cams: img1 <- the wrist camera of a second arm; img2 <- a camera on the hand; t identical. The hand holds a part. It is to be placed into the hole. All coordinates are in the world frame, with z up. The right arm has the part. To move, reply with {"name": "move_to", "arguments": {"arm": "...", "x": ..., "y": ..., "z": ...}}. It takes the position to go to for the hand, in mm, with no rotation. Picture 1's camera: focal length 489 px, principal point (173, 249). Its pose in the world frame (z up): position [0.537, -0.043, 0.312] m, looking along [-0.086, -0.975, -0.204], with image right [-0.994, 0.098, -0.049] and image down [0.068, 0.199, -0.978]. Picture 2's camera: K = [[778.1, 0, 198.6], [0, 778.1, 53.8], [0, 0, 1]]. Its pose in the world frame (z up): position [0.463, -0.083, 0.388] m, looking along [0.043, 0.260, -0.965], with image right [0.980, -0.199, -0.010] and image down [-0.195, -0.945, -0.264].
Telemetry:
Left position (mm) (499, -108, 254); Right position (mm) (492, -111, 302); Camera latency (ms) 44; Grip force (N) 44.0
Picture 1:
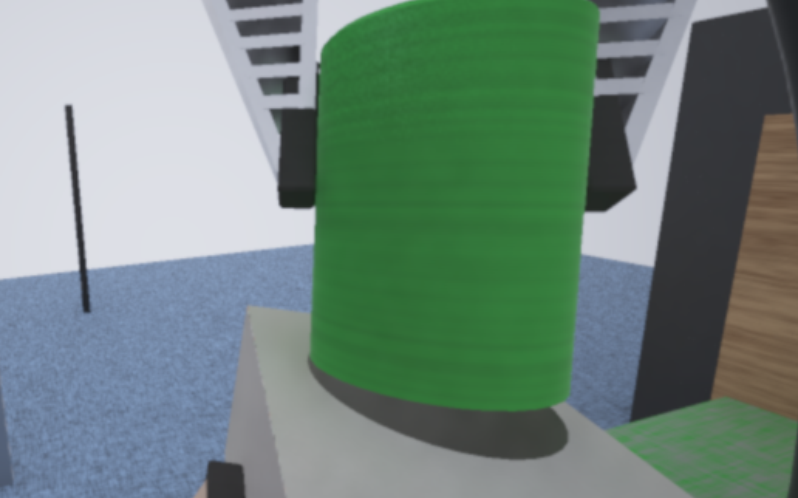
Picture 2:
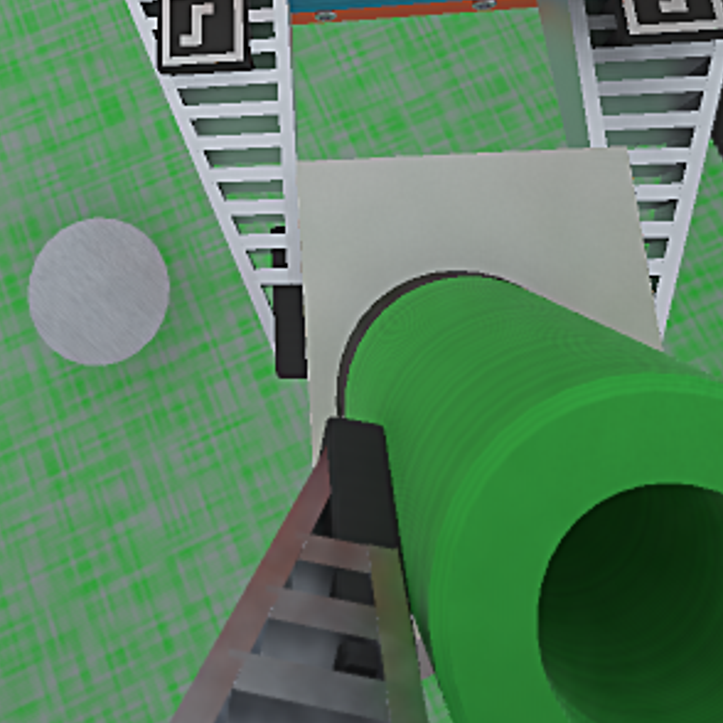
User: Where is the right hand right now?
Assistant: (492, -111, 302)

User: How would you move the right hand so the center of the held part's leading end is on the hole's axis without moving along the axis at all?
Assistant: {"name": "move_to", "arguments": {"arm": "right", "x": 492, "y": -111, "z": 302}}

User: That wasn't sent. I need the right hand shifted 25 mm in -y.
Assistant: {"name": "move_to", "arguments": {"arm": "right", "x": 492, "y": -136, "z": 302}}
